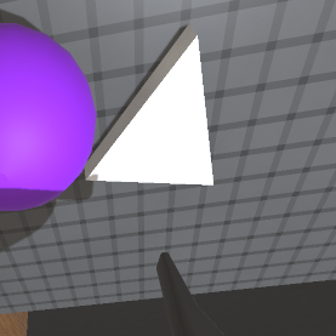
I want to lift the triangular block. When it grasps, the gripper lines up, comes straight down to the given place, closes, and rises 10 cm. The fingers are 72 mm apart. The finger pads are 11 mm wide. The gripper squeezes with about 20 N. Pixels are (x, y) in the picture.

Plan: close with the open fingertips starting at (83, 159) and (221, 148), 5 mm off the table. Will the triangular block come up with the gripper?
Yes
